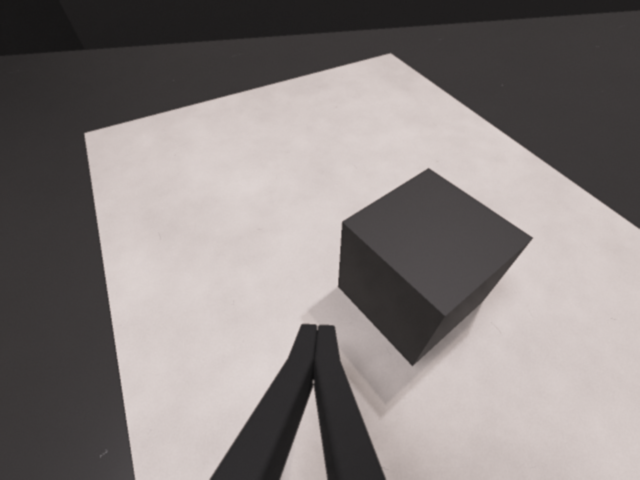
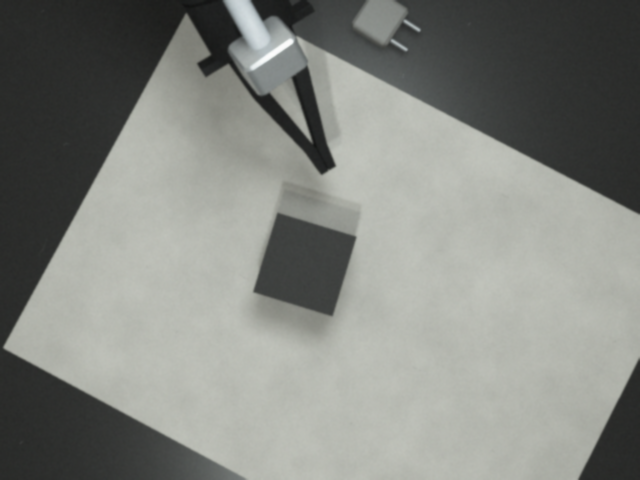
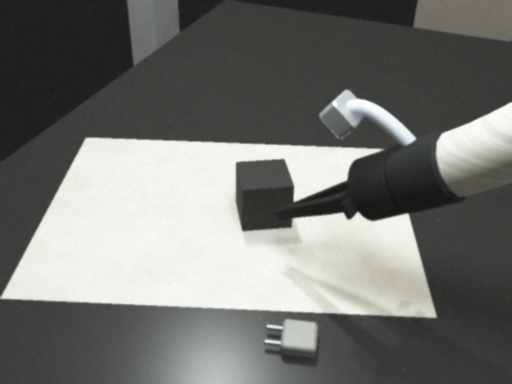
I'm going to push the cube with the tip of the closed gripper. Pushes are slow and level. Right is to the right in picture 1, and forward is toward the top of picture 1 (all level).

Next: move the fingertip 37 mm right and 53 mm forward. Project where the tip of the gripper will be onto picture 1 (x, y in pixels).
(395, 231)

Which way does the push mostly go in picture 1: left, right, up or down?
up

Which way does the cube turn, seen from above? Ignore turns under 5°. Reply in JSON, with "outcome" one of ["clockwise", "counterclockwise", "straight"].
{"outcome": "clockwise"}
